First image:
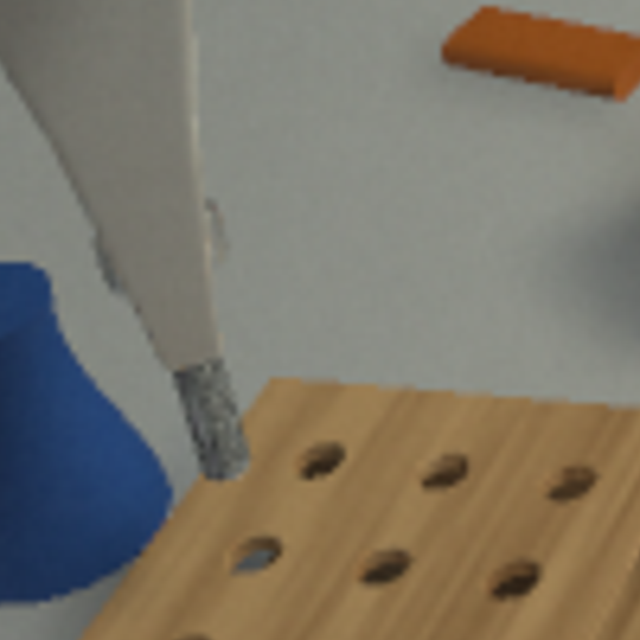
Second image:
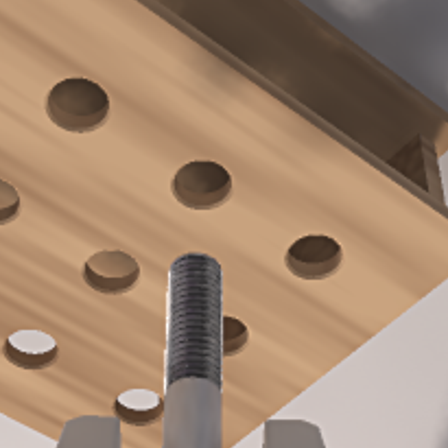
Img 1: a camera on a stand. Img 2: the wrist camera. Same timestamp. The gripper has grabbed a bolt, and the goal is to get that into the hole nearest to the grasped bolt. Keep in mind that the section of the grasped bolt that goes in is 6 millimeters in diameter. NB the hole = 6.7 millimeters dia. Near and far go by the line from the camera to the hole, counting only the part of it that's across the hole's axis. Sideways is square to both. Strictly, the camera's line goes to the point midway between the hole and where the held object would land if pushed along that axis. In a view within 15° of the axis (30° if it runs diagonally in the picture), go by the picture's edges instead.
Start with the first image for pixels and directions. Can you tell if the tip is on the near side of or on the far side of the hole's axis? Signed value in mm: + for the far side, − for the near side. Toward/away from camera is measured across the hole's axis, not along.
-0.8
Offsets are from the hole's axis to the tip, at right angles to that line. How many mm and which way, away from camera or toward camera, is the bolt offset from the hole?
0.8 mm toward the camera.
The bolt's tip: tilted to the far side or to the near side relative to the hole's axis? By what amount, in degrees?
1° to the far side
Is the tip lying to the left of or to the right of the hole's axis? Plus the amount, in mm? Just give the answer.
0.1 mm right
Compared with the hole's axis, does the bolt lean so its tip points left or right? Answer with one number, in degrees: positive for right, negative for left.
0
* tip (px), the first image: [227, 467]
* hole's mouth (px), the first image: [253, 553]
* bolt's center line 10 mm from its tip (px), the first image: [208, 403]
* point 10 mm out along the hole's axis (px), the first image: [234, 492]
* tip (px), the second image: [195, 270]
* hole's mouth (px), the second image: [202, 185]
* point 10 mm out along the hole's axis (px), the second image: [202, 242]
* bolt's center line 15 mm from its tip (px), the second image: [193, 371]
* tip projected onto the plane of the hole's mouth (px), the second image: [196, 185]
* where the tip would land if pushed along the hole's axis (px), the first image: [254, 556]
